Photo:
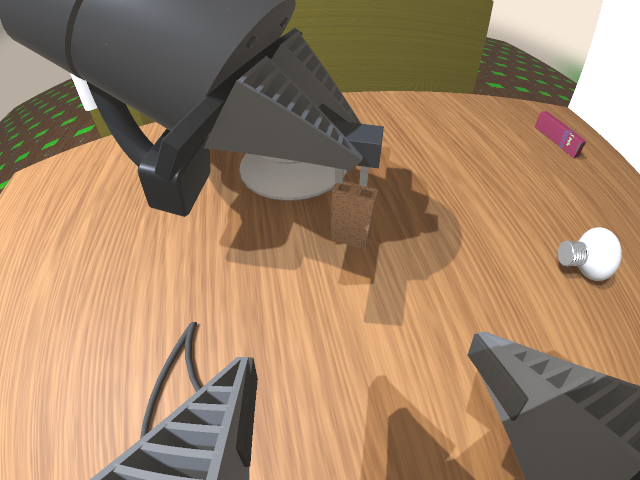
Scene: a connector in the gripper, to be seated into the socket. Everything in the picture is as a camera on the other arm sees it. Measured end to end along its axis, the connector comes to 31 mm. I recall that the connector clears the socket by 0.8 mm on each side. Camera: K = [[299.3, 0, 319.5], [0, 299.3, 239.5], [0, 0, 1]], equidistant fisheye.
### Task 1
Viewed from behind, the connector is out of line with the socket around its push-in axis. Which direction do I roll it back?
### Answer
Clockwise

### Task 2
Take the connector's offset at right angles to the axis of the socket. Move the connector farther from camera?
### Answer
Yes

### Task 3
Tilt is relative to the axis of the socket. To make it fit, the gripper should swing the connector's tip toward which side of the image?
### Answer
Left

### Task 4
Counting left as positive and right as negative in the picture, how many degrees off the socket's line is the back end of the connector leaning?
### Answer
2°

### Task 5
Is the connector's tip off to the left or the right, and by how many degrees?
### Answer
The right, 2°

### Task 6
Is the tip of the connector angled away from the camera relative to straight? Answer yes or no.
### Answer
yes

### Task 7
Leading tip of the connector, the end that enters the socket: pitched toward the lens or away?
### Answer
Away

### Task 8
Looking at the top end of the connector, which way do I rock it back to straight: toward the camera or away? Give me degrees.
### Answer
Away from the camera, 7°

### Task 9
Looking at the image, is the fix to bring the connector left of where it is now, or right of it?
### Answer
The fix is to bring it right.

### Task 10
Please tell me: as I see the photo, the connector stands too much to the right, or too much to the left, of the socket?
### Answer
Too much to the left

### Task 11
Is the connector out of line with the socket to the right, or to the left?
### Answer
left
